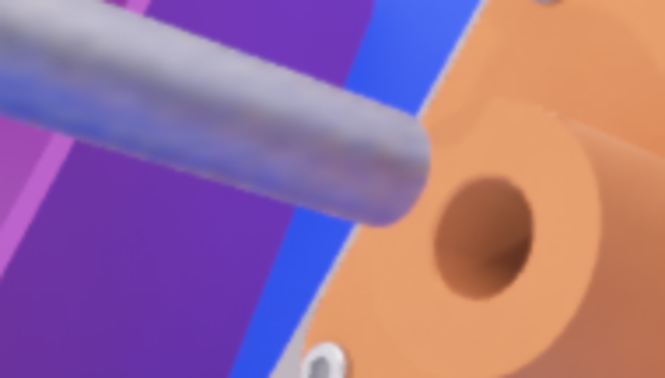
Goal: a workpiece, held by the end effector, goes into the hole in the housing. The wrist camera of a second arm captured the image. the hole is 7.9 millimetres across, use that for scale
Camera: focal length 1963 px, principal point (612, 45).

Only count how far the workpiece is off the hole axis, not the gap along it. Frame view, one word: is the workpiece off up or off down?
up
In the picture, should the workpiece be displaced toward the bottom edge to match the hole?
Yes
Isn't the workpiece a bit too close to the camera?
Yes
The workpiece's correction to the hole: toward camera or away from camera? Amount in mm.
Away from camera, 2.1 mm.
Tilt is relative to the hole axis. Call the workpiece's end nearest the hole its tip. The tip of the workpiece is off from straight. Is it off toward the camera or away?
toward
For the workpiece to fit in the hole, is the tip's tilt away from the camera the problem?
No
